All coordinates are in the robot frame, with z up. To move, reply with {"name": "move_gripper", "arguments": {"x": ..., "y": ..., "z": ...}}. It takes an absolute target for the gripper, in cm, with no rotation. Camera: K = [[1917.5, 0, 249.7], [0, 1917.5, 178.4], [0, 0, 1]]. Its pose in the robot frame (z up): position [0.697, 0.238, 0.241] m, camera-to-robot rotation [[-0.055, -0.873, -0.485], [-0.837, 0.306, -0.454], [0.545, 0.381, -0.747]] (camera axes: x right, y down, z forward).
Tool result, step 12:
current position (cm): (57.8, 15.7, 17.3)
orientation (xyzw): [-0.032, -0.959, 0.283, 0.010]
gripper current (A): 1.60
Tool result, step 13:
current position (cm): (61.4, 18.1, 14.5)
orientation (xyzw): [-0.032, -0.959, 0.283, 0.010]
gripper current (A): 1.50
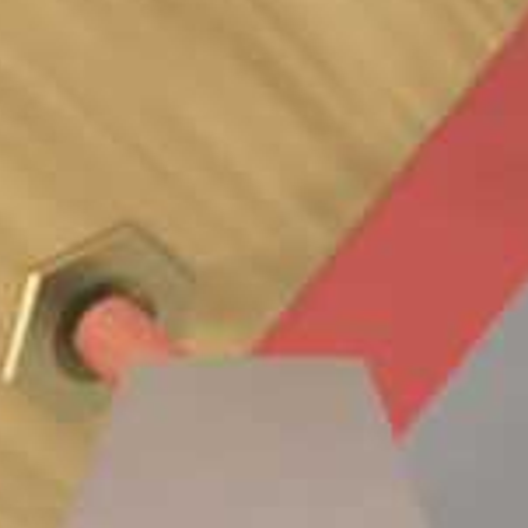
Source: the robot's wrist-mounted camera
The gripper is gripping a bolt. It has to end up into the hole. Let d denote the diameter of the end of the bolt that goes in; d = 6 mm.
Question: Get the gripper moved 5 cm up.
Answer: {"name": "move_gripper", "arguments": {"x": 61.4, "y": 18.1, "z": 19.5}}
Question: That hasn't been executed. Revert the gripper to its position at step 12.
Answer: {"name": "move_gripper", "arguments": {"x": 57.8, "y": 15.7, "z": 17.3}}
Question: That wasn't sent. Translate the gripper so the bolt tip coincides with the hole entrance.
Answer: {"name": "move_gripper", "arguments": {"x": 61.4, "y": 18.1, "z": 14.5}}
